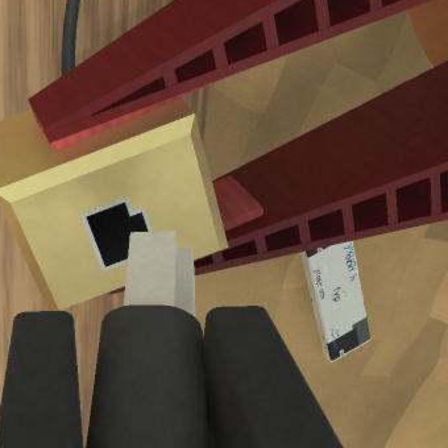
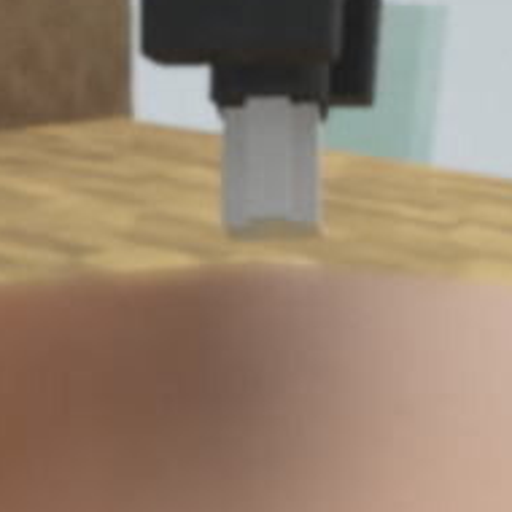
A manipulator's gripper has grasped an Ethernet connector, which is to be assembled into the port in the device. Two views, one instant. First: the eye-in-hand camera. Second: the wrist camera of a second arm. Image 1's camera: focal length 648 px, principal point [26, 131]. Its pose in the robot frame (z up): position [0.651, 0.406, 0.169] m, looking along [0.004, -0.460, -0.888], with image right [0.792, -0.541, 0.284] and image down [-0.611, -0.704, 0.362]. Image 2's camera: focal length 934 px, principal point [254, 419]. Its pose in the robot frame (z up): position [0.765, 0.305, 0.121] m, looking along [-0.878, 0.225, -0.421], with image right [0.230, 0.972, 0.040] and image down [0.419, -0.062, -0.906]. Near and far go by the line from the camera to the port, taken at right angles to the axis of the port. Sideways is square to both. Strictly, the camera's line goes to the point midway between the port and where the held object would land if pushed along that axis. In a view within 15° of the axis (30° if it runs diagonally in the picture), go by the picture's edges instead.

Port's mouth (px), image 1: [114, 235]
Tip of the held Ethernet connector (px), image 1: [156, 258]
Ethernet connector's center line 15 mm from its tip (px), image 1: [153, 337]
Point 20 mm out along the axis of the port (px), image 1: [150, 316]
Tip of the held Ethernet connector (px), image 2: [272, 233]
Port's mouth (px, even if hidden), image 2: [245, 328]
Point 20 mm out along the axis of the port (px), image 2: [245, 170]
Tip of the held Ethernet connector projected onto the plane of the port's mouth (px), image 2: [271, 334]
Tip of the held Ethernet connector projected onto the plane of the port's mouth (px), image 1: [133, 212]
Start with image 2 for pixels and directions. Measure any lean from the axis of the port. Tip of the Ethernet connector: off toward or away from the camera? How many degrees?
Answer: Toward, 21°
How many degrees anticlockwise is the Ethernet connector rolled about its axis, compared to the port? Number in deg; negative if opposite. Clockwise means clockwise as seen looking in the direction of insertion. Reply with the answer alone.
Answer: -7
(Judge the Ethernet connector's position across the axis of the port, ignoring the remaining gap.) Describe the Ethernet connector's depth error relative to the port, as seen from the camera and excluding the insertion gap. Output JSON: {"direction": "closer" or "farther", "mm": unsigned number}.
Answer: {"direction": "closer", "mm": 4.3}
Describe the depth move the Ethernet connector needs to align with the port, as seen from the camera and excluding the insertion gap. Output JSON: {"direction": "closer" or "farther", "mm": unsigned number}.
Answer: {"direction": "farther", "mm": 4.3}
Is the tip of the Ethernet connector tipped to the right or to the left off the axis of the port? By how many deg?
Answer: 0°
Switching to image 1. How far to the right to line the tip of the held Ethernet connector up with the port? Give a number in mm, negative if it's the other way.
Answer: -4.6
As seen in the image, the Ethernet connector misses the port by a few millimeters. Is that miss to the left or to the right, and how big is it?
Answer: To the right, 4.6 mm
